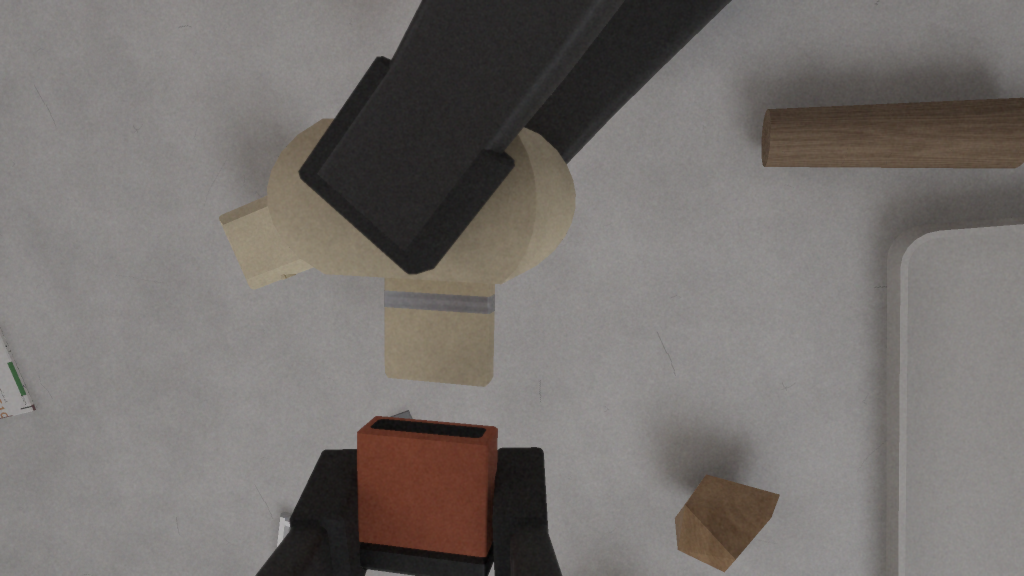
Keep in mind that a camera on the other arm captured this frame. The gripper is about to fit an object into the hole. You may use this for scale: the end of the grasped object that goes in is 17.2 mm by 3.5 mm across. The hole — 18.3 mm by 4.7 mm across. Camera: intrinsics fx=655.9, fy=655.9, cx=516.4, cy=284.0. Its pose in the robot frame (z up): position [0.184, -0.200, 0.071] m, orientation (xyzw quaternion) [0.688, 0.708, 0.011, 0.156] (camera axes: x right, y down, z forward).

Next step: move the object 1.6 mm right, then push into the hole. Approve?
Not yet. That move goes the wrong way. Twist the object 3 deg counterclockwise, as seen from its rear end. Shift the object 1.6 mm left. Then slide it straight in.

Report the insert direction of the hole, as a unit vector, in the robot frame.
[1.00, 0.00, 0.10]

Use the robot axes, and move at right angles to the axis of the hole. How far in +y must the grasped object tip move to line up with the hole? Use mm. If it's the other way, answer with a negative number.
-1.4

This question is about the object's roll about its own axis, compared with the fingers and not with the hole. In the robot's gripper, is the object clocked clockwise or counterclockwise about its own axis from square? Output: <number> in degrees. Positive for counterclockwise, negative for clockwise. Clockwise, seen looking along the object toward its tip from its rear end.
0

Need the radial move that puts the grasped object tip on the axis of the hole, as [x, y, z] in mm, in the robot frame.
[-0.1, -1.4, 0.9]

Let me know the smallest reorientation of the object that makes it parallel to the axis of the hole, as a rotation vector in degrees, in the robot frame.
[0, 0, 0]
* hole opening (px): (428, 428)
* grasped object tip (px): (438, 379)
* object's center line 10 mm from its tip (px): (439, 317)
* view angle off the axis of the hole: 69 deg
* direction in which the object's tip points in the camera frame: [-0.02, 0.99, 0.14]
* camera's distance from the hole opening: 10.8 cm

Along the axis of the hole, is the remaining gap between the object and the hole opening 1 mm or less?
no
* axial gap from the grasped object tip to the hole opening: 7.9 mm
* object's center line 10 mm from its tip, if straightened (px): (439, 317)
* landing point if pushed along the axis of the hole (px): (438, 426)
